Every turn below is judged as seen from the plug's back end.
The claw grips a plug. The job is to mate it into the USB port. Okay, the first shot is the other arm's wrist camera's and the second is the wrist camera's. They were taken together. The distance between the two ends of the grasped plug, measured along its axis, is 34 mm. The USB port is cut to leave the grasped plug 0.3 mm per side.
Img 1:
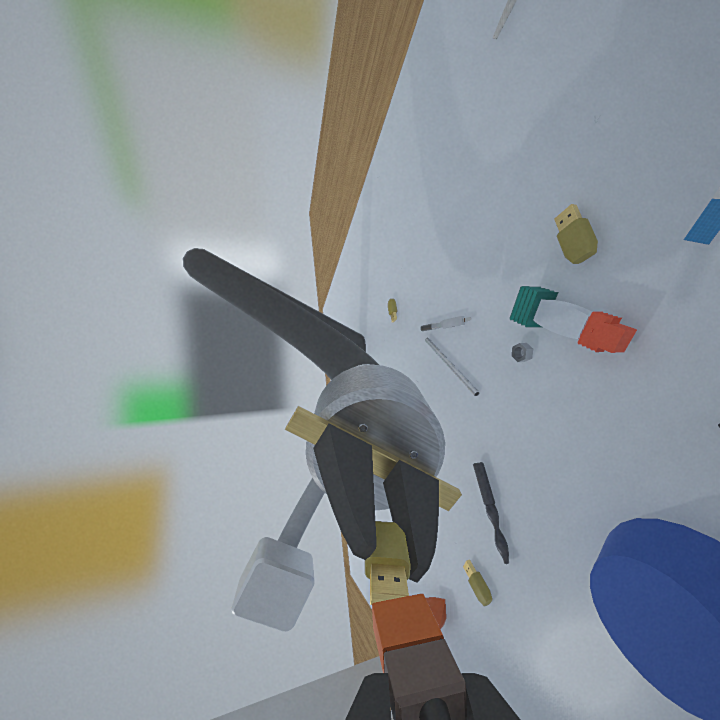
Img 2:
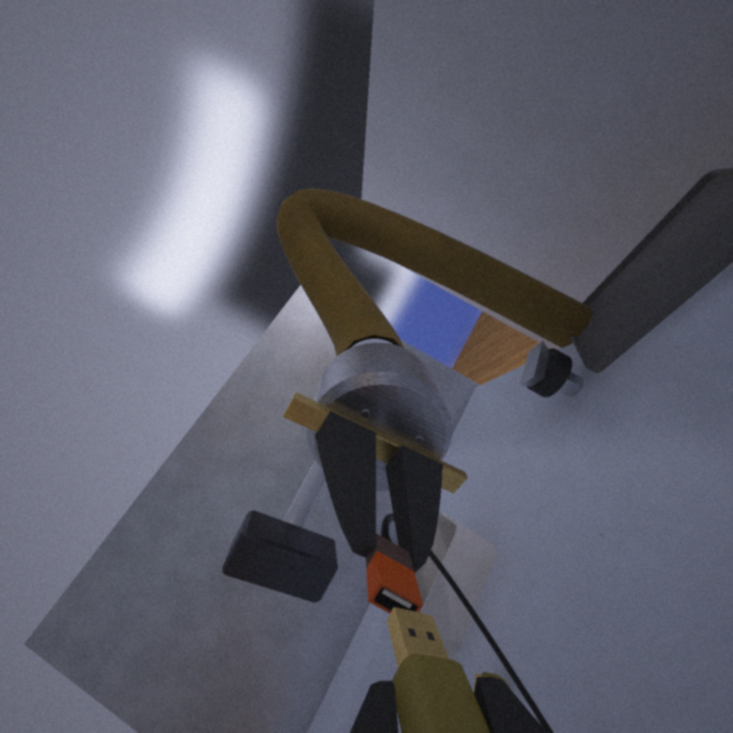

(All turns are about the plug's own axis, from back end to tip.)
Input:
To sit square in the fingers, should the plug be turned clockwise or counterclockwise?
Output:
Counterclockwise
